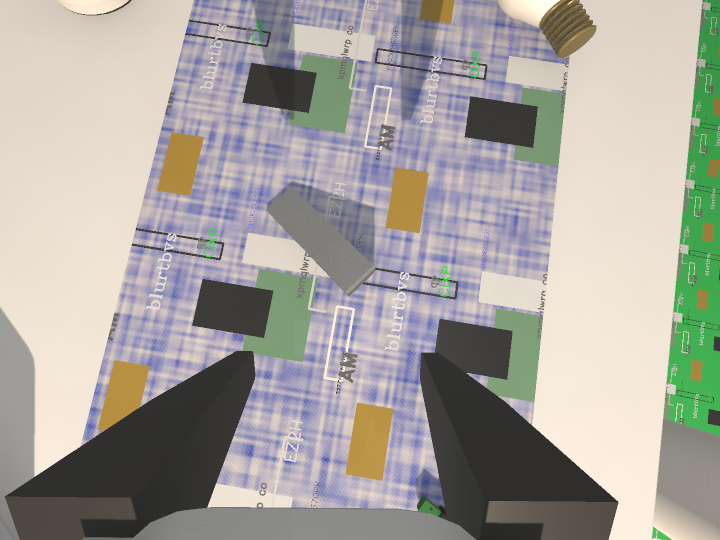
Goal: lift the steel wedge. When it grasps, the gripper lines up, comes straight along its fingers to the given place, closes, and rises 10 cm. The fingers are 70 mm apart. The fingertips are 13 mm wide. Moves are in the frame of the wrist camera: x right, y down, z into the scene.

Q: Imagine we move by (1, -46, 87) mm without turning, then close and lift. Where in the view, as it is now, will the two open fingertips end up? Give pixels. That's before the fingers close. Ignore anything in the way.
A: (293, 259) and (400, 260)

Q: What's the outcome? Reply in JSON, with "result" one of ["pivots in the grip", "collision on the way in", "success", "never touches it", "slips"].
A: {"result": "success"}

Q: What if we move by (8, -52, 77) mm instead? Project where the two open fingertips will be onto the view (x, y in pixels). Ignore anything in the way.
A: (302, 249) and (414, 250)

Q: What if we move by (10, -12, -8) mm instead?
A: (274, 338) and (449, 339)
